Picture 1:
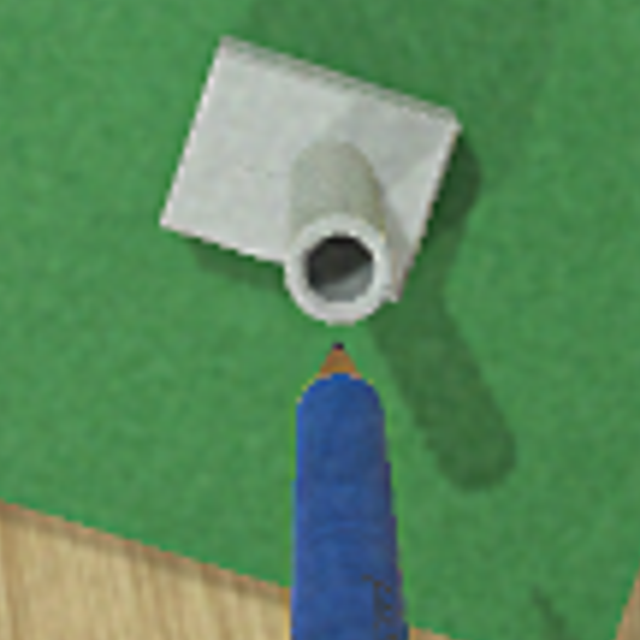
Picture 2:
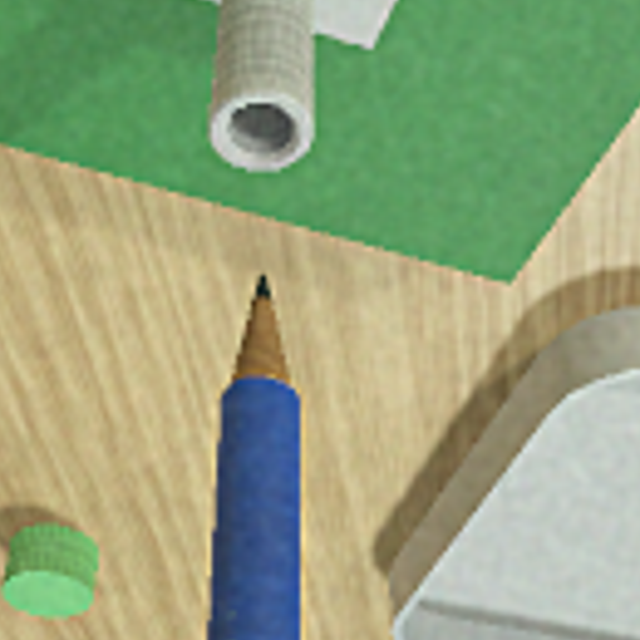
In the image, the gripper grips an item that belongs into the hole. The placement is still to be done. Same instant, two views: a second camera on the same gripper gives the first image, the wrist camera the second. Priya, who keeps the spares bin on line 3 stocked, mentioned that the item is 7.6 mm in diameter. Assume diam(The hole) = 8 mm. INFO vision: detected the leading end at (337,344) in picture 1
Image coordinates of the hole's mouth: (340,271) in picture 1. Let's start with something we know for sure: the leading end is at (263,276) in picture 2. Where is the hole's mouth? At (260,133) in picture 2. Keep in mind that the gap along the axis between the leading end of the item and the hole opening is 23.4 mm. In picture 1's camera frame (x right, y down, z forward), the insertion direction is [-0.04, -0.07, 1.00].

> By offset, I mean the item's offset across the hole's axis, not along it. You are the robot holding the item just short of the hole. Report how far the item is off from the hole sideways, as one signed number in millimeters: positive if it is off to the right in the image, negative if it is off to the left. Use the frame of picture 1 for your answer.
-1.1 mm
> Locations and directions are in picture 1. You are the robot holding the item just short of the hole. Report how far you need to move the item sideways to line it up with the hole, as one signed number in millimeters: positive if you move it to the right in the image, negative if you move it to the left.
+1.1 mm
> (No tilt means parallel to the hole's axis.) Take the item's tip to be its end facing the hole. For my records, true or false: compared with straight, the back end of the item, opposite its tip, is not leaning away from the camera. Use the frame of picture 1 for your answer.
False
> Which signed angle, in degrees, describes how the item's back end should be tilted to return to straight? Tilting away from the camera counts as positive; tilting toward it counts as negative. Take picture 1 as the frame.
-1.6°
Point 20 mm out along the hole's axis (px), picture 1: (346,329)
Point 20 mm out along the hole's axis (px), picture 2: (254,255)
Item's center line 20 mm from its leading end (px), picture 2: (259,430)
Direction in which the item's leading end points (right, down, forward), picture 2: [0.03, -0.69, 0.73]
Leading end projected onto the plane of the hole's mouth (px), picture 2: (269,131)
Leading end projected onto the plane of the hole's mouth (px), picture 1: (331,274)
